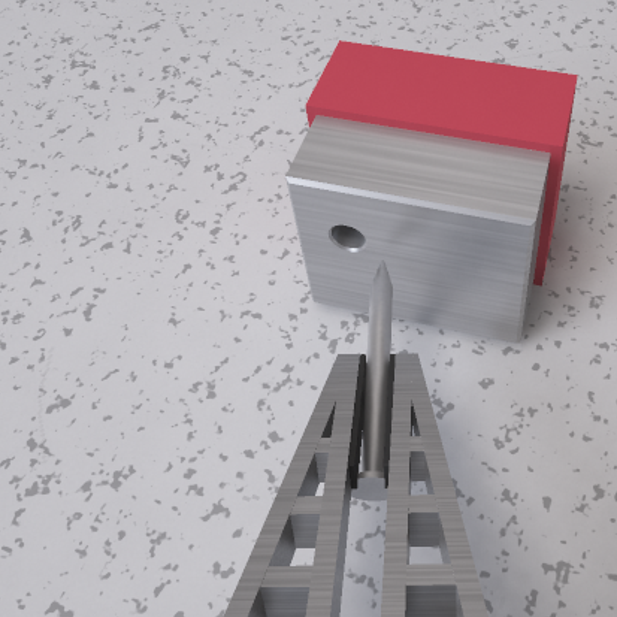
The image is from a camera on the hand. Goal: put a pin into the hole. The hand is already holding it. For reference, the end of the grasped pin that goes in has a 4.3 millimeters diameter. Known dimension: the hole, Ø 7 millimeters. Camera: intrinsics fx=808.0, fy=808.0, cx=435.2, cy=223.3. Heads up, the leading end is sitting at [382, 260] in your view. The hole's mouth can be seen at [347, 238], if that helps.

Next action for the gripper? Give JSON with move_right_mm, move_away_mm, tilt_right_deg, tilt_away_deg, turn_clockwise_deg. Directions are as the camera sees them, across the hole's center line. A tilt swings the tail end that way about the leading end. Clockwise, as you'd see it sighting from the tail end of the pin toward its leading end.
{"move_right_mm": -8.0, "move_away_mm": 0.3, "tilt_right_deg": -14, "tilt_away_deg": 4, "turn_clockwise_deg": 0}

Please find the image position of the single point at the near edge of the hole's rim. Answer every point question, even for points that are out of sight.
[351, 228]

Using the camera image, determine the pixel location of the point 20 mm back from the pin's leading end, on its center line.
[379, 349]

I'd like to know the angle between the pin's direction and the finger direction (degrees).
16.2°

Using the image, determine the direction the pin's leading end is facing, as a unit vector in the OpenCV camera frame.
[-0.01, -0.76, 0.65]

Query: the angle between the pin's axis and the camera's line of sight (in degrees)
52.1°

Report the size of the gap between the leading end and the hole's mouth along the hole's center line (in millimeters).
2.2 mm

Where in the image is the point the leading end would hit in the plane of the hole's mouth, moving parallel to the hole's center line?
[385, 252]

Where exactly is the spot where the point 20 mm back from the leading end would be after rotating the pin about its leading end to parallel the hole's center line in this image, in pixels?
[351, 346]
